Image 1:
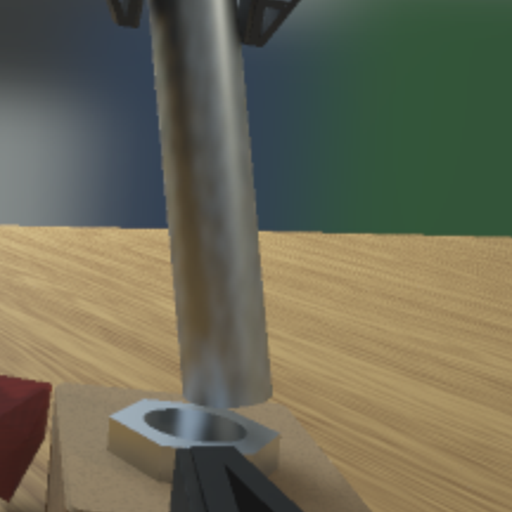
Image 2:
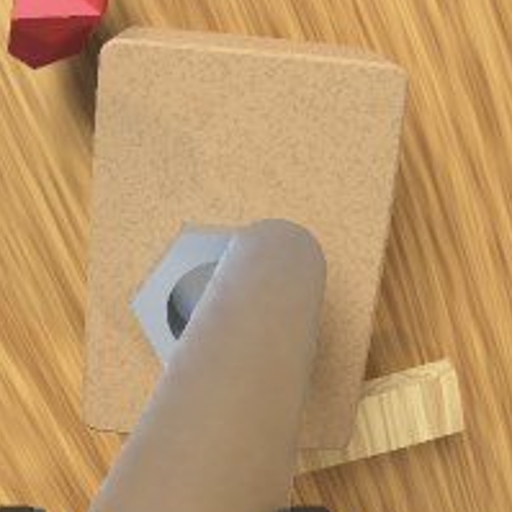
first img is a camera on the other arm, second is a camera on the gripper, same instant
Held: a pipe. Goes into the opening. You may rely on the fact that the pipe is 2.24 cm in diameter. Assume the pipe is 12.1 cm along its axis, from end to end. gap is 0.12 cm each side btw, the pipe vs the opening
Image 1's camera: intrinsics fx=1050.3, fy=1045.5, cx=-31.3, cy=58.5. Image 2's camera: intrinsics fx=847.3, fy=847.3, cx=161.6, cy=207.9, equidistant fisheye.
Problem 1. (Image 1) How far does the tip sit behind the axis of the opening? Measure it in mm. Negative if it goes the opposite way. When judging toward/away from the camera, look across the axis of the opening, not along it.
+15

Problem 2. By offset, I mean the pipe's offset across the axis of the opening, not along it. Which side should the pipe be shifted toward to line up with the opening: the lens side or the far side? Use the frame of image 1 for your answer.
the lens side

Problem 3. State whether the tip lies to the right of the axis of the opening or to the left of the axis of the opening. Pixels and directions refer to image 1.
Right

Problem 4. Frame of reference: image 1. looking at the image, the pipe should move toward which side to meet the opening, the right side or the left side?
the left side
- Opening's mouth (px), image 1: (194, 424)
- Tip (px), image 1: (227, 394)
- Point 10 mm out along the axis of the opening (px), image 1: (197, 383)
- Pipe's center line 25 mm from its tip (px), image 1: (218, 296)
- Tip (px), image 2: (274, 268)
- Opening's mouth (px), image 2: (221, 313)
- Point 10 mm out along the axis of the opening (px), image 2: (221, 331)
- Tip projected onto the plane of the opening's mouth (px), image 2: (273, 261)
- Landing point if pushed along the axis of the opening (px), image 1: (226, 412)

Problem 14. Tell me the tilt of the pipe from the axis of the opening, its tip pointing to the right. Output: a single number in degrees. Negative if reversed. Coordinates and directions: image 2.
+9.4

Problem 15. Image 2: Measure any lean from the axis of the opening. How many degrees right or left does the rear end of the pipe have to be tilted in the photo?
9.4° right.
